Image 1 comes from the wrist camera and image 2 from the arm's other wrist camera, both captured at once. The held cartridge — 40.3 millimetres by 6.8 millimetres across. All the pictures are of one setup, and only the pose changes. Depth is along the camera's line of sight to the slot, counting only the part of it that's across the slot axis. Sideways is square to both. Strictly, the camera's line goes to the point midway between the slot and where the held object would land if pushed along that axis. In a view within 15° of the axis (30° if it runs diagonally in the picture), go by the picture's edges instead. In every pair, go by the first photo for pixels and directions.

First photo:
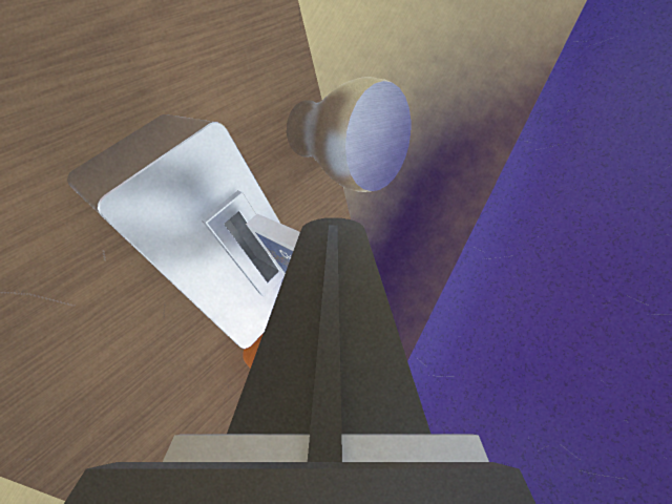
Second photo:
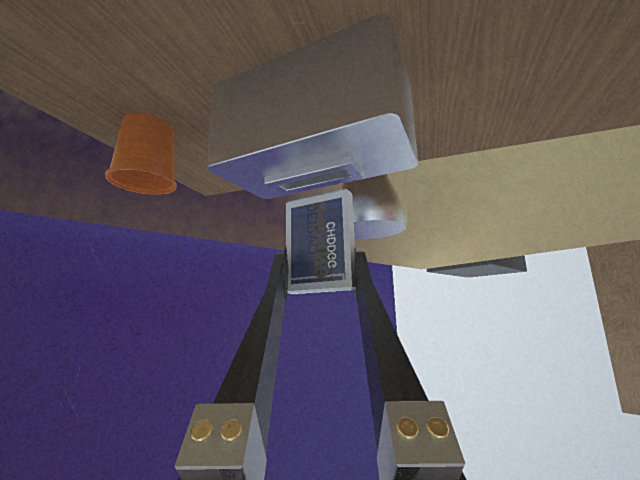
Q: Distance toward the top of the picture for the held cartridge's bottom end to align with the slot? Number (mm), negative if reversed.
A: -4.5
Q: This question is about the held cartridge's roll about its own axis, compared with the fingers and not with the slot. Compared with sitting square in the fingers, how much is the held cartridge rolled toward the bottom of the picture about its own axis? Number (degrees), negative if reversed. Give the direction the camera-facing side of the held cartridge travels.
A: +28
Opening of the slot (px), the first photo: (254, 249)

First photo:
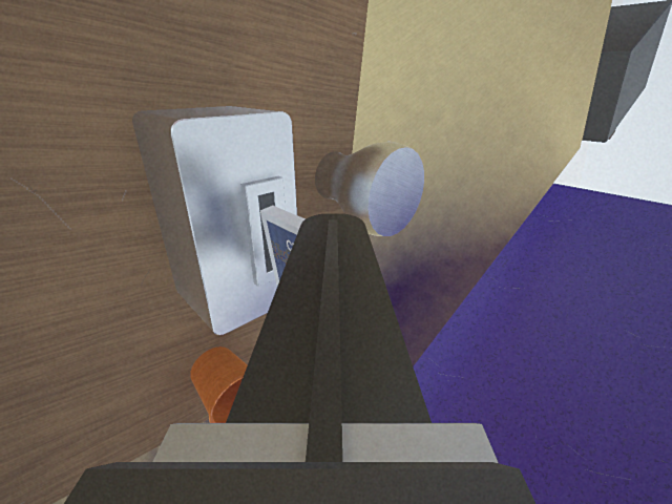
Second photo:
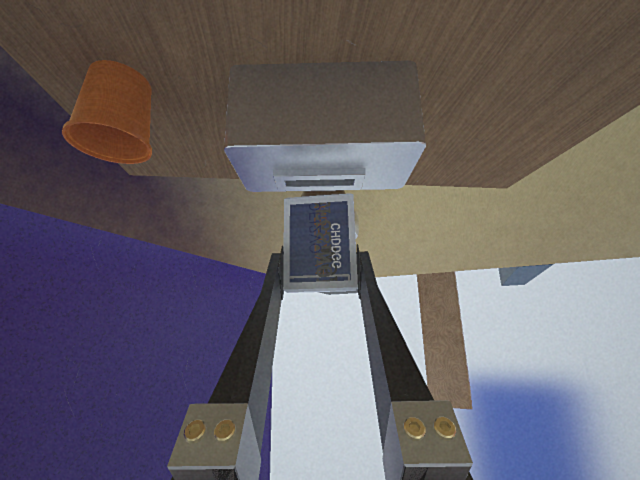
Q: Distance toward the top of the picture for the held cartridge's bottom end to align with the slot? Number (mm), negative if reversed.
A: +4.4
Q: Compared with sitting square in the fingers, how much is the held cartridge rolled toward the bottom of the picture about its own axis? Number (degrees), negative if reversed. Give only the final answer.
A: +6
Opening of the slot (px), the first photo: (270, 234)

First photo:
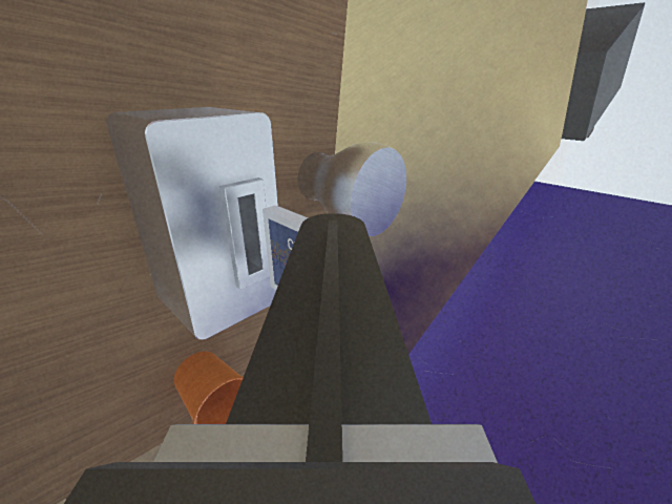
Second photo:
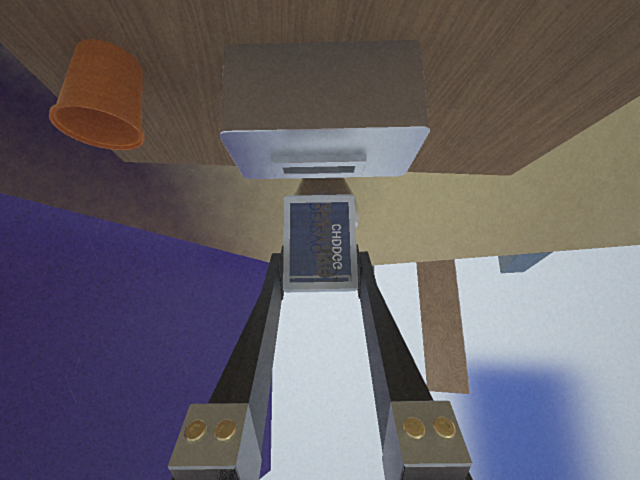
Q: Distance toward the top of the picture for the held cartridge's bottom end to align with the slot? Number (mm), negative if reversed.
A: 0.0
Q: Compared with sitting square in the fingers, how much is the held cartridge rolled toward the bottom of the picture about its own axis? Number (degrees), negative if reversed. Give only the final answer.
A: 0
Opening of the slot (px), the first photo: (251, 236)

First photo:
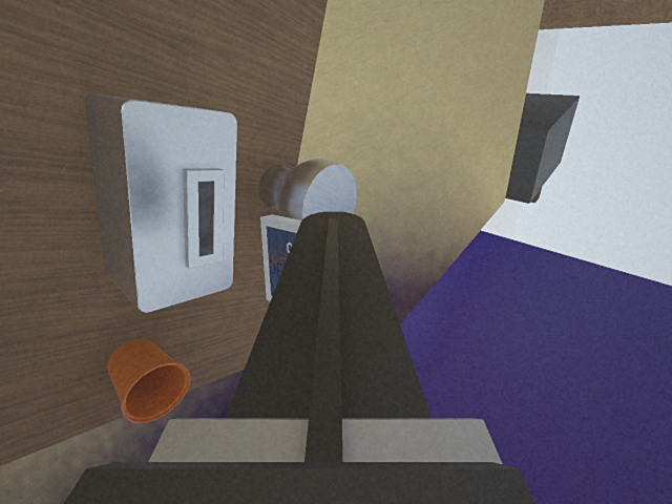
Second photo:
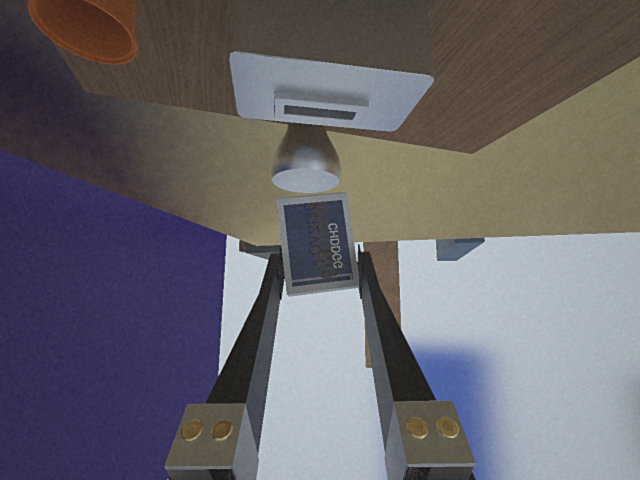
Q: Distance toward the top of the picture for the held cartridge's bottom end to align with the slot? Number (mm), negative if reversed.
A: +2.3
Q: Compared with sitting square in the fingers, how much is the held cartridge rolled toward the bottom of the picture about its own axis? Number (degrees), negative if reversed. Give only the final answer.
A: -7
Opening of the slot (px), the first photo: (206, 220)

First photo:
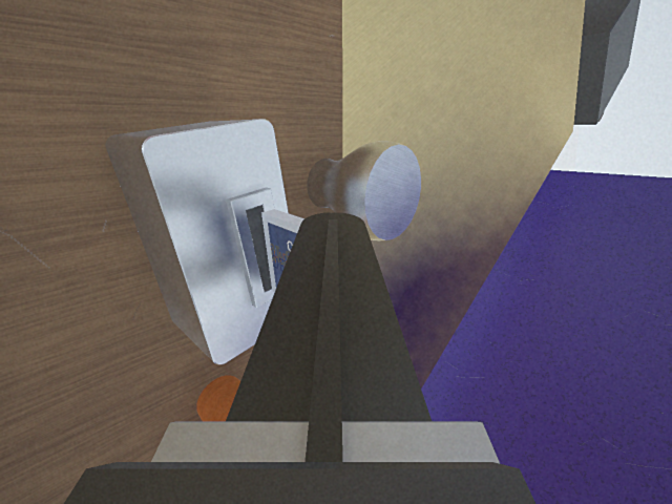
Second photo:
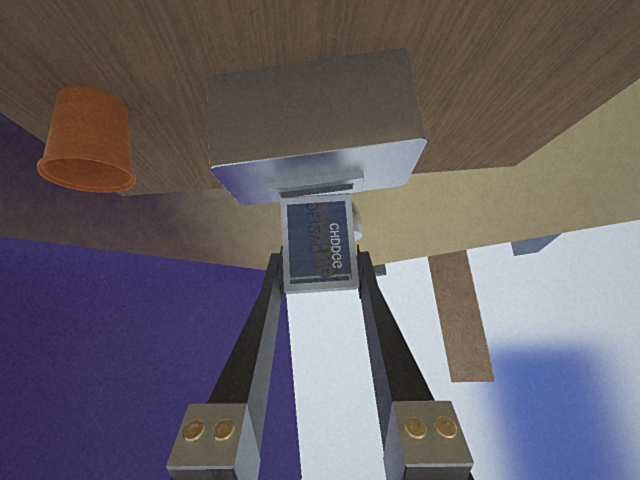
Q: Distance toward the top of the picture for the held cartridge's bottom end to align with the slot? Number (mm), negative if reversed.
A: -1.2
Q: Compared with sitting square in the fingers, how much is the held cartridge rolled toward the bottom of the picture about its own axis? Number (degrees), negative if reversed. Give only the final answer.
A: 0
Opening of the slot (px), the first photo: (263, 250)
